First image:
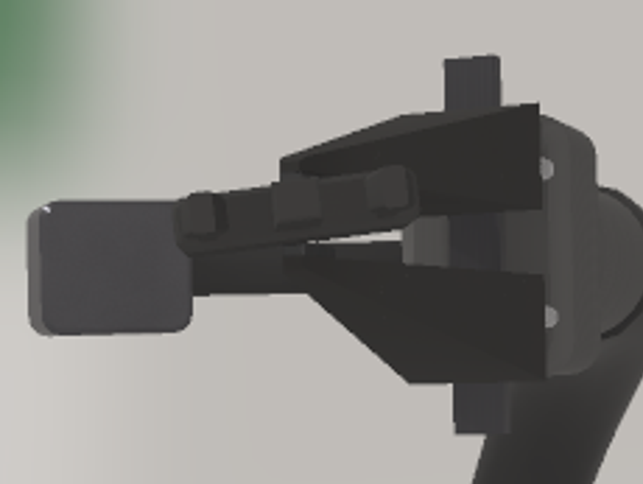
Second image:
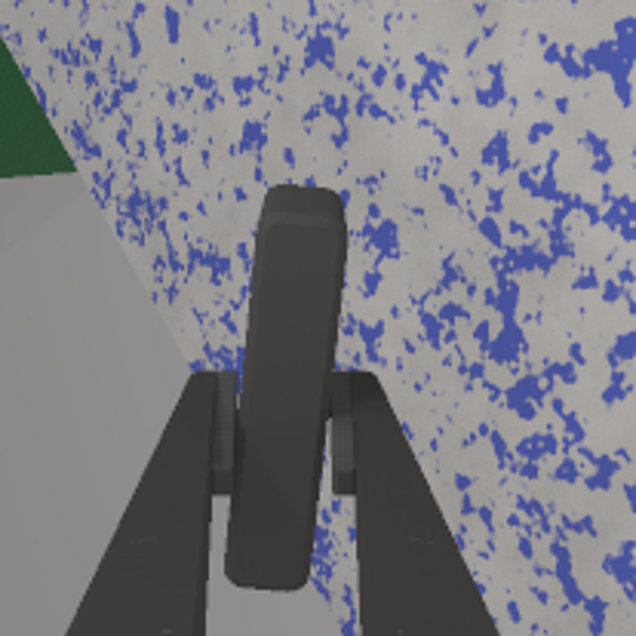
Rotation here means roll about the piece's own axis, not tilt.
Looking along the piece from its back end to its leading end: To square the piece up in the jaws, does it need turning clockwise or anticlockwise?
anticlockwise
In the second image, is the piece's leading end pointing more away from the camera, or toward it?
away
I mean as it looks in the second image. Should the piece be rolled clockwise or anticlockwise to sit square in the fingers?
anticlockwise
